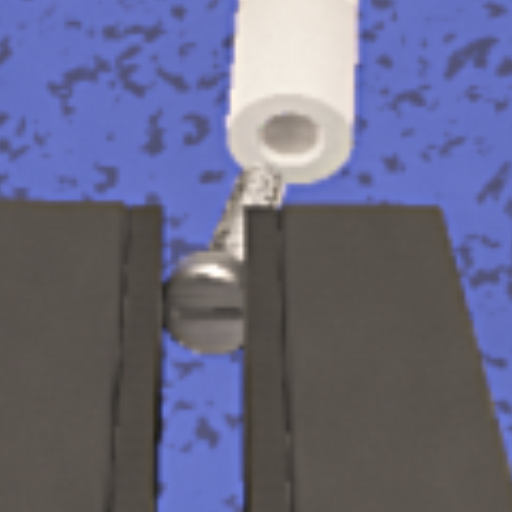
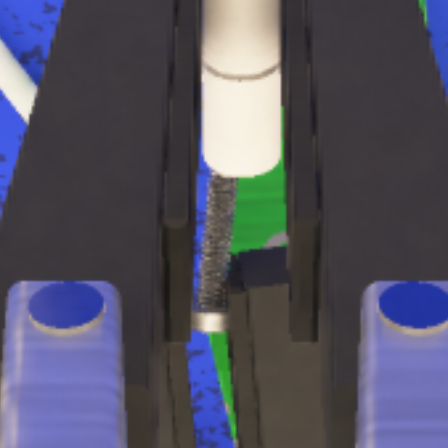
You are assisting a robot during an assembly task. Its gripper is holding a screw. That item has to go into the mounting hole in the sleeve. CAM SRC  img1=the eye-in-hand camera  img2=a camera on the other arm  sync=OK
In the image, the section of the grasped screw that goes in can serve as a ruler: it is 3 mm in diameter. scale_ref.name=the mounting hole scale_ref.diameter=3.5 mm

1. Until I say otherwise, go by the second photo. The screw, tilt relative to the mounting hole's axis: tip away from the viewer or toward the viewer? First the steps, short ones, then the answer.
Tip at (224, 169)
10 mm back along its center line: (214, 265)
If it were straight, that would be at (225, 250)
The difference has a component of 19.6 px toward the viewer
At about 6.38 px/mm, that's 19.6 / 6.38 = 3.1 mm
Its tail end leans asin(3.1 / 10) = 18° that way, so its tip points away from the viewer
=> away
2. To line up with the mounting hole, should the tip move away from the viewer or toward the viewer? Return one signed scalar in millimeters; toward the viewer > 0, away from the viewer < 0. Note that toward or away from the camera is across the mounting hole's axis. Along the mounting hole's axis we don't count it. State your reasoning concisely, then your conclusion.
The second photo: tip at (224, 169), mounting hole at (242, 153)
The first photo: tip at (260, 185), mounting hole at (289, 139)
Let g be the gap along the axis, d the offset away from the second photo's camera, and s the offset to the right in the second photo
s ≈ -1.7 mm
In the second photo it looks 1.6 mm out along the axis: 0.81 g - 0.58 d = 1.6
In the first photo it looks 2.8 mm out along the axis: 0.69 g + 0.72 d - 0.08 s = 2.8
Solving: g = 2.7 mm, d = 1.1 mm
=> +1.1
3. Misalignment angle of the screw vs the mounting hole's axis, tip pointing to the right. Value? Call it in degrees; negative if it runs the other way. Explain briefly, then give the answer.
Tip at (224, 169)
10 mm back along its center line: (214, 265)
If it were straight, that would be at (225, 250)
The difference has a component of 11.0 px to the left
At about 9.98 px/mm, that's 11.0 / 9.98 = 1.1 mm
Its tail end leans asin(1.1 / 10) = 6° that way, so its tip points to the right
=> +6
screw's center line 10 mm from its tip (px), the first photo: (228, 263)
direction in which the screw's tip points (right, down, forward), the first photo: [0.19, -0.48, 0.86]
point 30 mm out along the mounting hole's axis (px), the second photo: (243, 386)
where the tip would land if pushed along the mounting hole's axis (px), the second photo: (224, 147)
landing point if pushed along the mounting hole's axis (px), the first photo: (262, 153)
